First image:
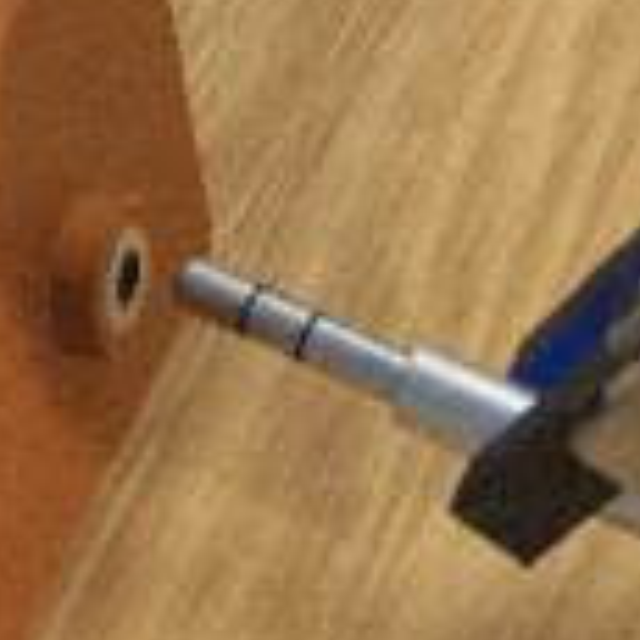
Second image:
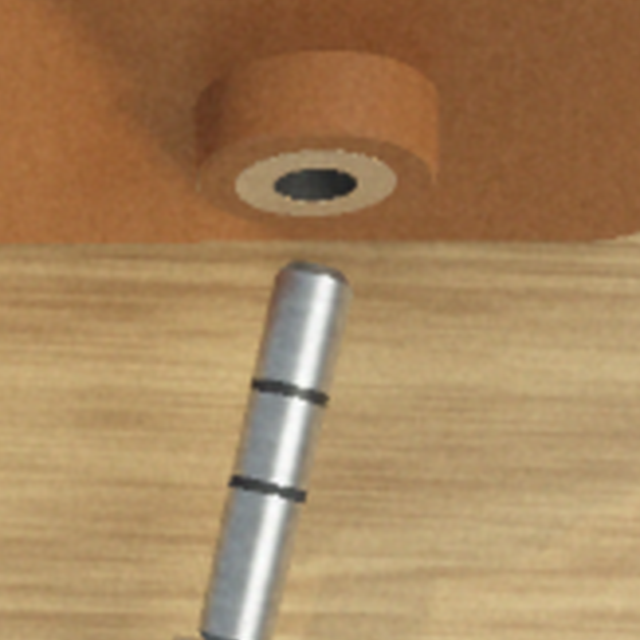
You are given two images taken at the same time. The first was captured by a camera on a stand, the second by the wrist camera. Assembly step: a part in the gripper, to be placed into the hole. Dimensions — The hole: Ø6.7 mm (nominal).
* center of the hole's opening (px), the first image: [127, 279]
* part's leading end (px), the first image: [183, 279]
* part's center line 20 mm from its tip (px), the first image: [336, 349]
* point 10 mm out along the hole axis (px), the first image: [210, 292]
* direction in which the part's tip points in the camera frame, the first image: [-0.86, -0.37, 0.35]
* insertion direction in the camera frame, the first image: [-0.94, -0.12, 0.31]
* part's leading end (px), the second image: [317, 269]
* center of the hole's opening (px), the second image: [315, 184]
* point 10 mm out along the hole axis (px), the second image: [314, 315]
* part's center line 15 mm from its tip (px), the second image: [273, 464]
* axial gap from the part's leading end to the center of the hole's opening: 7 mm
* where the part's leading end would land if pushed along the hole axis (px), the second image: [317, 178]
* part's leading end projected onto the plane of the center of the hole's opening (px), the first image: [126, 271]
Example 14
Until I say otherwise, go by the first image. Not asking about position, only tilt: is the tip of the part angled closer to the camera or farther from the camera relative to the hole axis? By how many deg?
3° farther
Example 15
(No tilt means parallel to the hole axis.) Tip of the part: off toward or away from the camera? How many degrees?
Away, 3°
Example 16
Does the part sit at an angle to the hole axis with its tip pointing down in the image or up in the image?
up
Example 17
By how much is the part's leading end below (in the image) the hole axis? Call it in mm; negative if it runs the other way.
-1
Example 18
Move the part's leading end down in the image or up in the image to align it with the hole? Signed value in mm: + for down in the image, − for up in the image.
1
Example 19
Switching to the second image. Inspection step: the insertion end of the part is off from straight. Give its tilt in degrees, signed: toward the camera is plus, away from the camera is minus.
8°
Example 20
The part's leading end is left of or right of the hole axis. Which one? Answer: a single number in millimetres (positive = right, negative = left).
0
